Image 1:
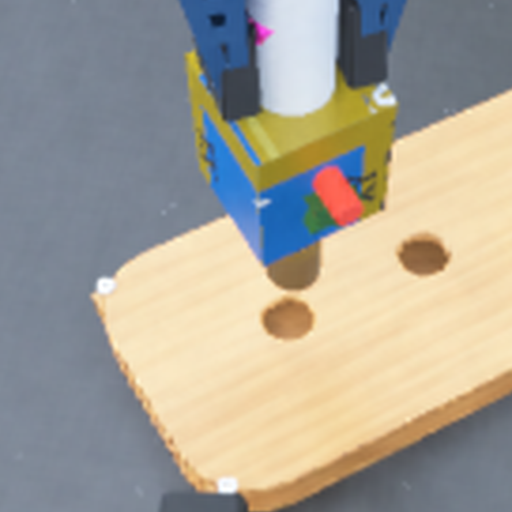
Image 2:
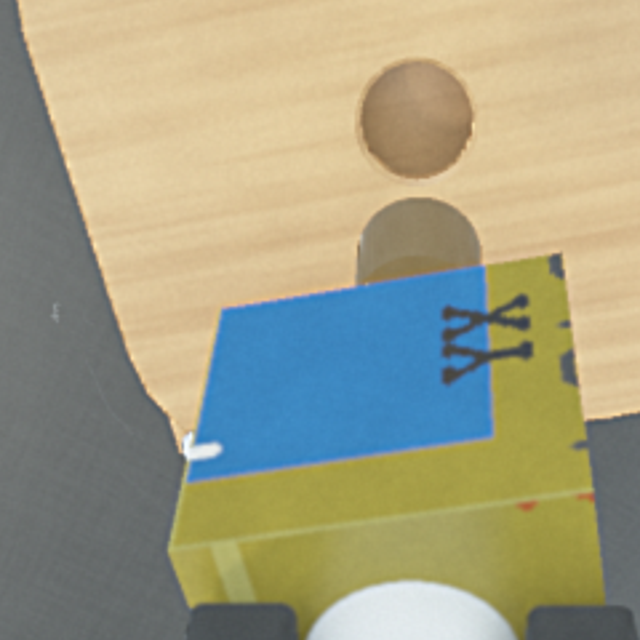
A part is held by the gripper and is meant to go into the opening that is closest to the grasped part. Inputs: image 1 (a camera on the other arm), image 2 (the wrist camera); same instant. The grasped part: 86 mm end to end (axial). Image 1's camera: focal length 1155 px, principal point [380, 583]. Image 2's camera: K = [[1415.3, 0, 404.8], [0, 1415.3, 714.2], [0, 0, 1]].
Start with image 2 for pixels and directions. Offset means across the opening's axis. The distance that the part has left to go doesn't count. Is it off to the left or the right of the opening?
right
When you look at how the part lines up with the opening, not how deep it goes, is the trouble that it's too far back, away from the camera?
Yes
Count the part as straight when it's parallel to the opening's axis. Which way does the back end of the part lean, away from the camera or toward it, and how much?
Away from the camera, 7 degrees.
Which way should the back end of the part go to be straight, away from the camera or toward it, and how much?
Toward the camera, 7 degrees.
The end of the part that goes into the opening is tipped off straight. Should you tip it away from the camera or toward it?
away
